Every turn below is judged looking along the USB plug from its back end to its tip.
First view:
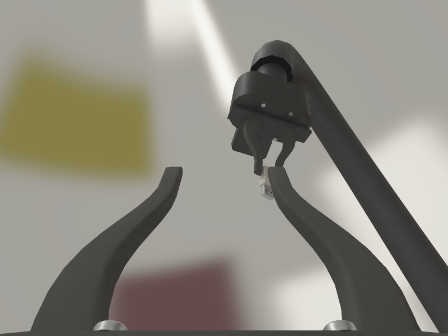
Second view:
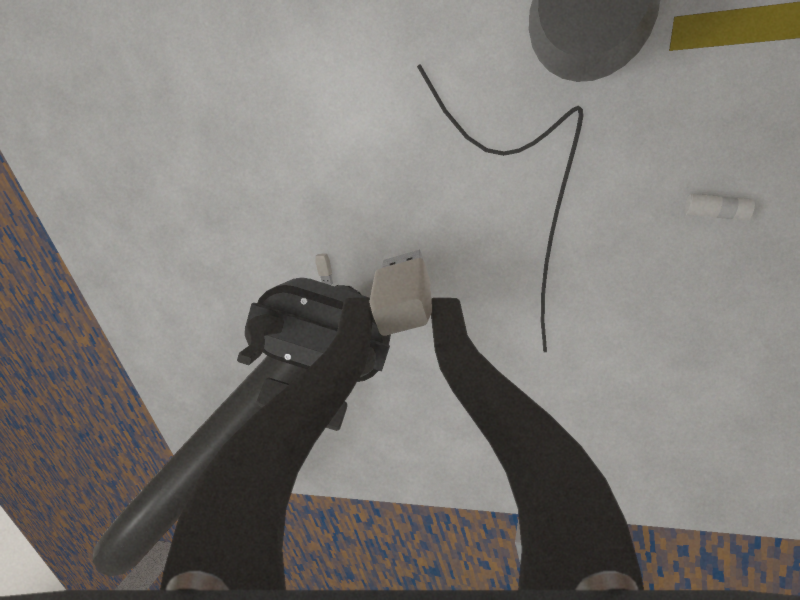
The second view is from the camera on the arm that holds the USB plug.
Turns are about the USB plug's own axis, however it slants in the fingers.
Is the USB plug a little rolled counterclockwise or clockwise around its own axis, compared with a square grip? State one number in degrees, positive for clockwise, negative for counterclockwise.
-17
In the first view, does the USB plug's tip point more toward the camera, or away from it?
toward
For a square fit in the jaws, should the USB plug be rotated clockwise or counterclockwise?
clockwise
